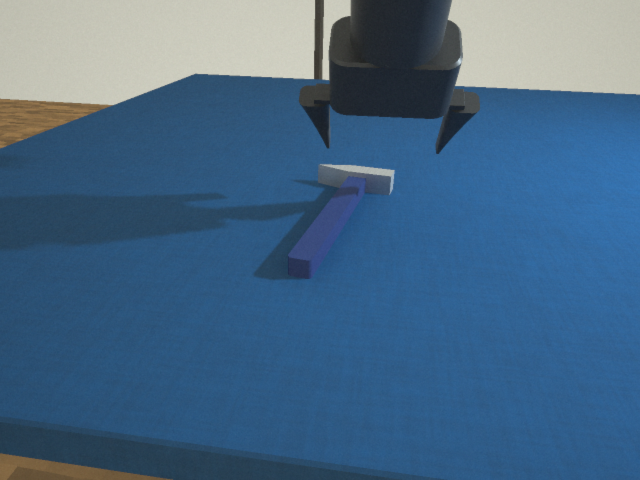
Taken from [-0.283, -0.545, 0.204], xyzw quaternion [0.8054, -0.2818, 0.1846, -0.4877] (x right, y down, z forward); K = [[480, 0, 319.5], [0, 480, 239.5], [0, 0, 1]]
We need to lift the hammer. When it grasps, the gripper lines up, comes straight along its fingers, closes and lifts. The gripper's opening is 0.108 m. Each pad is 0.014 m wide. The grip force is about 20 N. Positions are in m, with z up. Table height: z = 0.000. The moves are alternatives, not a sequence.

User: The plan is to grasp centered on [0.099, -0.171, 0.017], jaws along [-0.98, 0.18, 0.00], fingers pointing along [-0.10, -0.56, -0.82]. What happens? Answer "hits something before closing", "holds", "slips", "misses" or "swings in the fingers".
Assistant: slips

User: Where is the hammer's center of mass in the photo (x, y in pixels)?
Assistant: [358, 183]

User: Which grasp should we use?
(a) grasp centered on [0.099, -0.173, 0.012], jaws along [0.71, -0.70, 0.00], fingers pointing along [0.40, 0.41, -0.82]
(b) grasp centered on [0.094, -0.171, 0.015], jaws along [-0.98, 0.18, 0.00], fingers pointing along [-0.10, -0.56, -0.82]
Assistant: (a)

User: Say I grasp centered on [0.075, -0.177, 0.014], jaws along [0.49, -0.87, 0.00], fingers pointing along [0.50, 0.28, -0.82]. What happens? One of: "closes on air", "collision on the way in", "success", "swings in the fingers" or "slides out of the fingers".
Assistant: success

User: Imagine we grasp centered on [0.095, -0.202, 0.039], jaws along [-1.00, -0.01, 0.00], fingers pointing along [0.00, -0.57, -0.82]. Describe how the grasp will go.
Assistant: The fingers miss it, and close on air.

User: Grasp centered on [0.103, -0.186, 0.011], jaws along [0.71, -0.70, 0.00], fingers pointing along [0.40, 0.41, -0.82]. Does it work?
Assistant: Yes
